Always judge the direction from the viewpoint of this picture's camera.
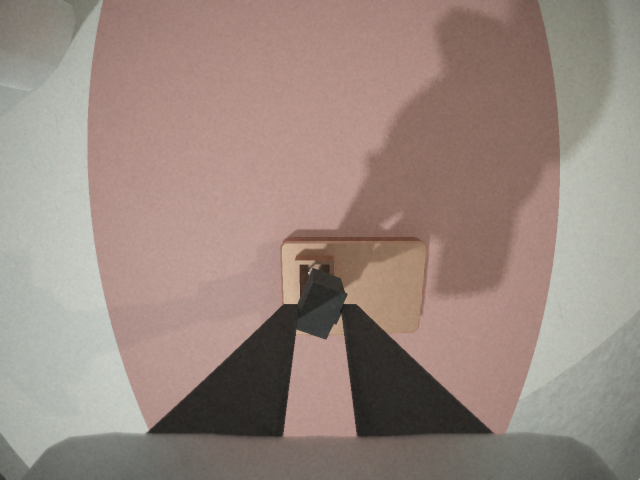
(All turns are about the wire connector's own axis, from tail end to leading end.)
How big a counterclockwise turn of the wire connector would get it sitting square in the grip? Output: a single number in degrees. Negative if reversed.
+22
